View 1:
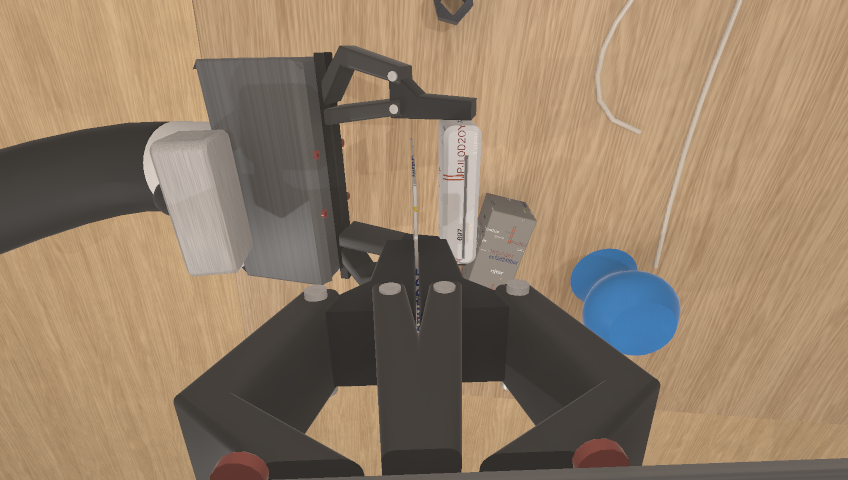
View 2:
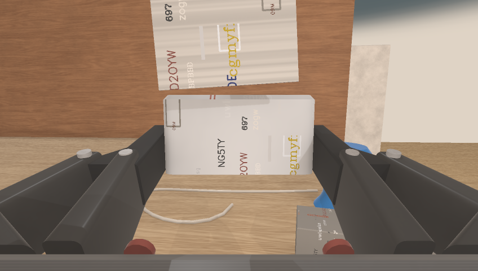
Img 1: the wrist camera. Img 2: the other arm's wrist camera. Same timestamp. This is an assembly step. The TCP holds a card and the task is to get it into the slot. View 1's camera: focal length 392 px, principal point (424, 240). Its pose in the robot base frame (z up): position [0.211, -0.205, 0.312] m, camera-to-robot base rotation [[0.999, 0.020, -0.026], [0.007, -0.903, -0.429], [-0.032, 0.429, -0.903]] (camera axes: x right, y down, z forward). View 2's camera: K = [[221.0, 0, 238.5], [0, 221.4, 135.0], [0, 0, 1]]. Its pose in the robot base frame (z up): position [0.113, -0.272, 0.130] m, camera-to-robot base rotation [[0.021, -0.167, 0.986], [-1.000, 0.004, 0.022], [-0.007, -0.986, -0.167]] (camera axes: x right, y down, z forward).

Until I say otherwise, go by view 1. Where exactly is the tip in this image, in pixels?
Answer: (413, 196)
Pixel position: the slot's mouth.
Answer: (464, 210)
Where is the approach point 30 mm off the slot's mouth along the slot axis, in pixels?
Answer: (473, 236)
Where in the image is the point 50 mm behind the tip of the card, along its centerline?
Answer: (415, 234)
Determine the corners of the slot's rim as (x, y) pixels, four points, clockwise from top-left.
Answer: (465, 158), (467, 158), (464, 257), (462, 257)
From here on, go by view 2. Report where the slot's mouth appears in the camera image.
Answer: (248, 96)
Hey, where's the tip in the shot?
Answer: (228, 86)
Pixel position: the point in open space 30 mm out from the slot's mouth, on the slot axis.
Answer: (248, 33)
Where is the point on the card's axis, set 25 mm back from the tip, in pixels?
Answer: (224, 18)
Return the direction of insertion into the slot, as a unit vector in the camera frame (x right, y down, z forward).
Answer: [0.00, 0.99, 0.10]
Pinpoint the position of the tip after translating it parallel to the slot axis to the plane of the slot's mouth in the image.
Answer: (228, 91)
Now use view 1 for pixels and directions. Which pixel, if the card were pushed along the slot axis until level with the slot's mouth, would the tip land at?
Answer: (413, 195)
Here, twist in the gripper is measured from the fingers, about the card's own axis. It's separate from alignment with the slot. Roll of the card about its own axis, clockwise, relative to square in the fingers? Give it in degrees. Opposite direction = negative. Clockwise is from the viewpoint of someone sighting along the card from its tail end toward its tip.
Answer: 0
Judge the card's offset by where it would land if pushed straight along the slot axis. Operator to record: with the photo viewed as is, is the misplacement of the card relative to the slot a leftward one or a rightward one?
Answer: Leftward
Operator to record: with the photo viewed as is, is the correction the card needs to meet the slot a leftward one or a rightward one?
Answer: Rightward
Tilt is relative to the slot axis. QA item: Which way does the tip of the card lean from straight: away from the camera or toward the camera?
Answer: The tip leans 3° away from the camera.
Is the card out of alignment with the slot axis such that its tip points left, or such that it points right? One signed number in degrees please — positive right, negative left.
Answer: -1
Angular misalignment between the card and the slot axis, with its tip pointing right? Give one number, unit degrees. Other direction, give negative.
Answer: -1
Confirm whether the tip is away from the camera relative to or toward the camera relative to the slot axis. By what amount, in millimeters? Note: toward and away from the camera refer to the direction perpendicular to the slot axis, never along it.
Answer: toward, 13.1 mm
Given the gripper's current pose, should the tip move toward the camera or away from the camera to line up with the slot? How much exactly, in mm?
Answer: away, 13.1 mm
